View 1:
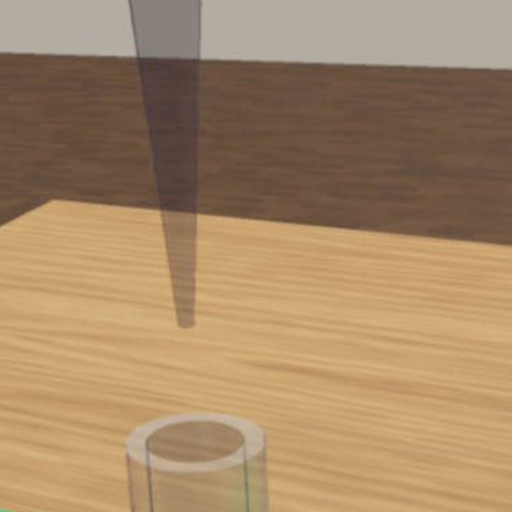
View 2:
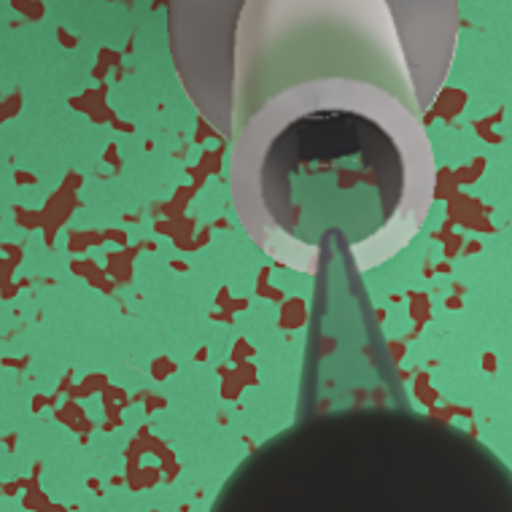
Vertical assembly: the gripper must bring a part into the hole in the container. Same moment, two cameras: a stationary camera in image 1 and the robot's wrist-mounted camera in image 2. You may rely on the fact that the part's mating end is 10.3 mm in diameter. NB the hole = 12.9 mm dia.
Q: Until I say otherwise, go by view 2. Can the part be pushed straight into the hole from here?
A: Yes. It's lined up and straight, so push it straight in.
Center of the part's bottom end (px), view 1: [186, 325]
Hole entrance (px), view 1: [194, 441]
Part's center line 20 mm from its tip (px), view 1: [176, 174]
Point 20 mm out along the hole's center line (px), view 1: [185, 298]
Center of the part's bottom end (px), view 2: [333, 239]
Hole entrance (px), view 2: [332, 179]
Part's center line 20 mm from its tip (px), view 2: [343, 330]
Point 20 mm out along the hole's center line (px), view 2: [341, 254]
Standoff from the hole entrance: 16 mm
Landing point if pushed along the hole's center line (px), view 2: [326, 178]
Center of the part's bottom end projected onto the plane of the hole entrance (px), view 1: [194, 442]
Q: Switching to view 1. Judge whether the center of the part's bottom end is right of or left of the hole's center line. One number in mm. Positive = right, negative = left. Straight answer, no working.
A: 0
